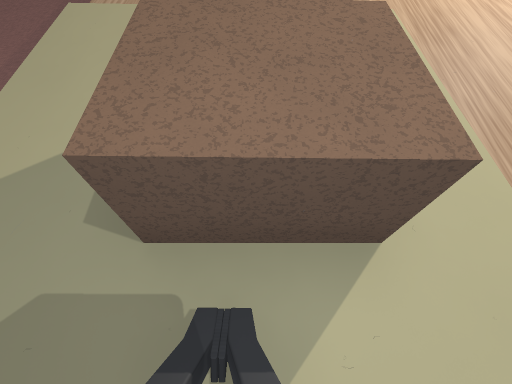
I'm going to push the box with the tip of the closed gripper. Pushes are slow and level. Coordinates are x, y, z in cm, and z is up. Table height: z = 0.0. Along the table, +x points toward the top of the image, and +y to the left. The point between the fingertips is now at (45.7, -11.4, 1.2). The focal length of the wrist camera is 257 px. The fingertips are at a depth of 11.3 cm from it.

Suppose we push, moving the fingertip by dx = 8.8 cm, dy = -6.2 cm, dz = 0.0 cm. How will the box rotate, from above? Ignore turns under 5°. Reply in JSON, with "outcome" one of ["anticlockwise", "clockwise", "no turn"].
{"outcome": "anticlockwise"}

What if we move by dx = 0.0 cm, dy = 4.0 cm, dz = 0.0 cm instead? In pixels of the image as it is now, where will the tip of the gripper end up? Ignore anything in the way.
(132, 318)

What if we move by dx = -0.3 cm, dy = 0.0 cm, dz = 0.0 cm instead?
(224, 325)

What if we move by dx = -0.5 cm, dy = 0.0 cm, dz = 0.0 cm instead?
(223, 331)

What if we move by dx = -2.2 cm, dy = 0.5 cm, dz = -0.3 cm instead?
(209, 379)
